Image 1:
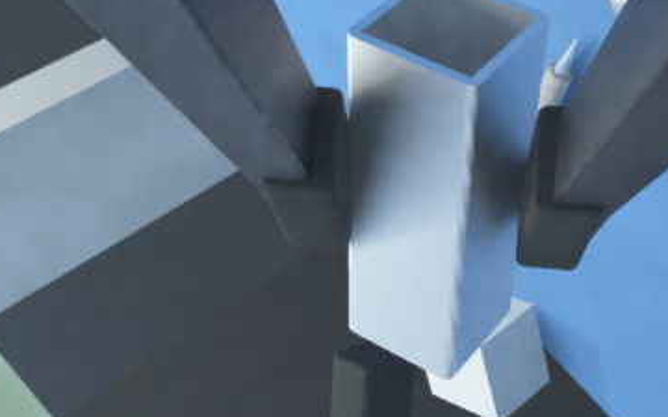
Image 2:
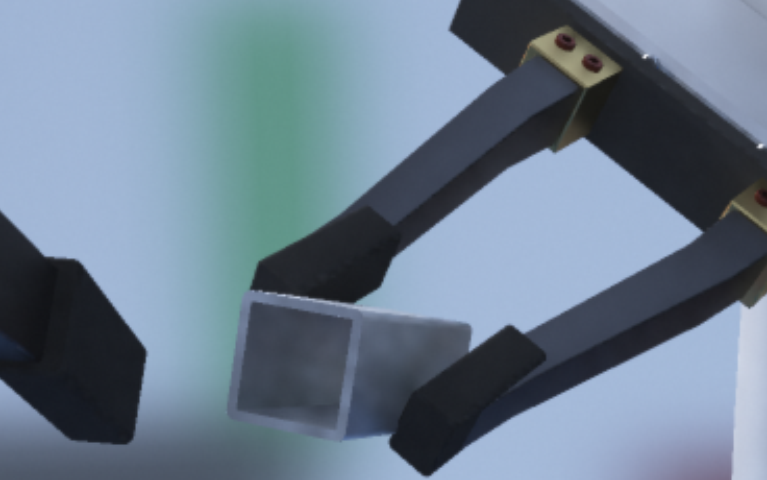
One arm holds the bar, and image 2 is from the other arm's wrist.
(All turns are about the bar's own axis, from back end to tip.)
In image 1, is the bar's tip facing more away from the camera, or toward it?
away
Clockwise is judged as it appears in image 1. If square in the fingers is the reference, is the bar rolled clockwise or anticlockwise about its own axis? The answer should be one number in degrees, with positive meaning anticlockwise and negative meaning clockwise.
-29
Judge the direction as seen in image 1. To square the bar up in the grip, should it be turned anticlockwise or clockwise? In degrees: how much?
29° anticlockwise
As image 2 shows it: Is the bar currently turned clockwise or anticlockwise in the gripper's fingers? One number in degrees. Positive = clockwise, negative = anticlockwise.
-29
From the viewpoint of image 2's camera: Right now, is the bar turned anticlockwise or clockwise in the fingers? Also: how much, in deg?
29° anticlockwise
